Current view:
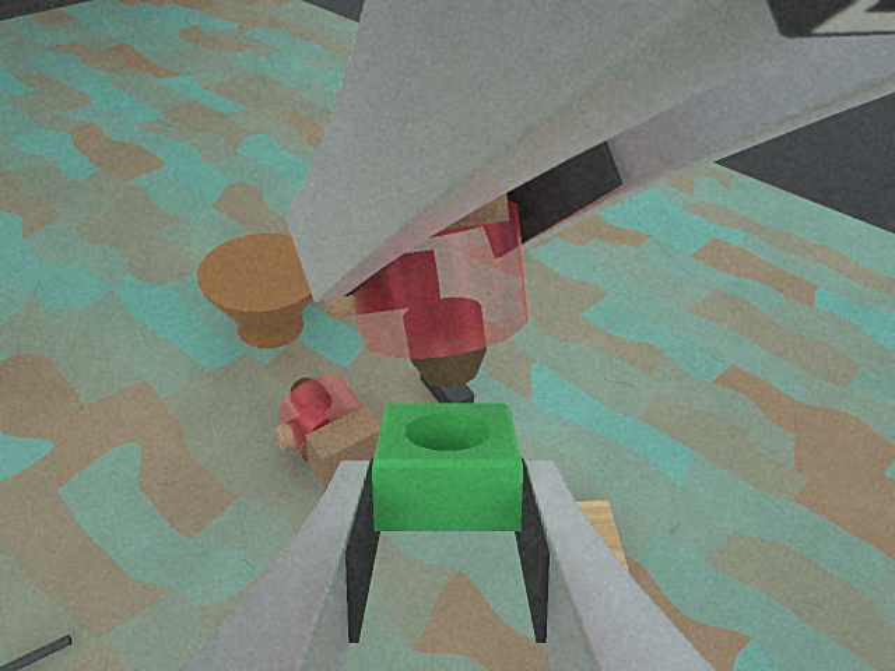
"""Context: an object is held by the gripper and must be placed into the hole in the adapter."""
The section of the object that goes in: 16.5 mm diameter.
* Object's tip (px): (451, 374)
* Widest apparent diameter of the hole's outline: 86 px
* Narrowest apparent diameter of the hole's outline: 38 px
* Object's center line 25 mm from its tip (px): (434, 264)
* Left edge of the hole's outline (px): (404, 430)
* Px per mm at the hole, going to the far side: 2.0
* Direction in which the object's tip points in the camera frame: [0.14, 0.91, 0.38]
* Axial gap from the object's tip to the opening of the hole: 12 mm
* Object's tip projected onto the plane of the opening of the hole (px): (451, 425)
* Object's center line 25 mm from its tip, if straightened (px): (451, 261)
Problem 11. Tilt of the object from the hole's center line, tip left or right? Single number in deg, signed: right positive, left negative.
+8.0
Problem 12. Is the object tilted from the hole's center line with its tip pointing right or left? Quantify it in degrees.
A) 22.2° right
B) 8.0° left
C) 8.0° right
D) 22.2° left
C
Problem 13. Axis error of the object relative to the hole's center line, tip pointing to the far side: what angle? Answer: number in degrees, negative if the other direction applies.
+4.8
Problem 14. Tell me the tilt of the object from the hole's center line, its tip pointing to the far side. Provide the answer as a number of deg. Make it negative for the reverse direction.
+4.8
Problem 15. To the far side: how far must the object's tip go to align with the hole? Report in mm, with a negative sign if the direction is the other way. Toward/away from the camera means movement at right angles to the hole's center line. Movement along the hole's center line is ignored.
-2
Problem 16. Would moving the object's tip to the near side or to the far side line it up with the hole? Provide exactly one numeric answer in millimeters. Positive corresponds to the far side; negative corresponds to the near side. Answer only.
-2
